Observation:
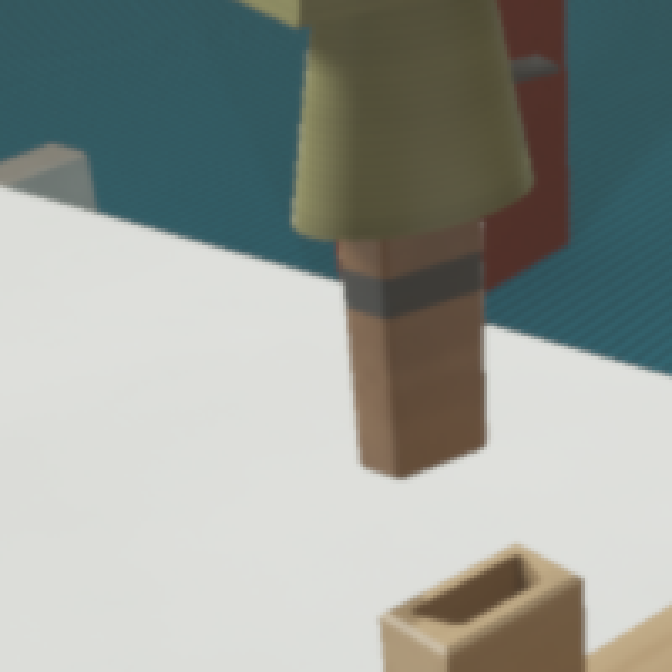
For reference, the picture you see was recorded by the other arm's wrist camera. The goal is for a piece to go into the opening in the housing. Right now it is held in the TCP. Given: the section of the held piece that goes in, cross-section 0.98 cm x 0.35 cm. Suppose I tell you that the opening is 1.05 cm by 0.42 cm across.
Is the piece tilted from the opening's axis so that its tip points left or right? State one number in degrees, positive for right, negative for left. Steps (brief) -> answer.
Tip at (431, 455)
20 mm back along its center line: (414, 169)
If it were straight, that would be at (409, 167)
The difference has a component of 4.7 px right
At about 16.47 px/mm, that's 4.7 / 16.47 = 0.3 mm
Its upper end leans asin(0.3 / 20) = 1° that way, so its tip points left
Answer: -1
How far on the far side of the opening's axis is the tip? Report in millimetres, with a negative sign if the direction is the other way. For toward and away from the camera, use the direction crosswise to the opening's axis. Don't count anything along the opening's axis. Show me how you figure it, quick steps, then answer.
Tip at (431, 455), opening at (483, 592)
Gap along the axis ≈ 9.8 mm
Pushed straight in, it lands at (440, 575)
Its miss has a component of 19.4 px away from the camera
Scale that way ≈ 7.7 px/mm
Offset = 19.4 / 7.7 = 2.5 mm
Answer: +2.5
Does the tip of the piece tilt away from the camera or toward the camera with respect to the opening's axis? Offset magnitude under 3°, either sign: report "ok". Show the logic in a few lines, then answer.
Tip at (431, 455)
20 mm back along its center line: (414, 169)
If it were straight, that would be at (409, 167)
The difference has a component of 2.6 px toward the camera
At about 5.77 px/mm, that's 2.6 / 5.77 = 0.5 mm
Its upper end leans asin(0.5 / 20) = 1° that way, so its tip points away from the camera
Answer: ok
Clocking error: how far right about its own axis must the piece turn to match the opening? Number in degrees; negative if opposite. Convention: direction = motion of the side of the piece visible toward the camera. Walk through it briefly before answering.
Across its tip, its midline runs from (375, 476) to (484, 434)
Matched to the opening, that would run from (379, 479) to (480, 431)
So it's rolled about 6° left
Answer: +6
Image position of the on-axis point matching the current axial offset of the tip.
(476, 471)
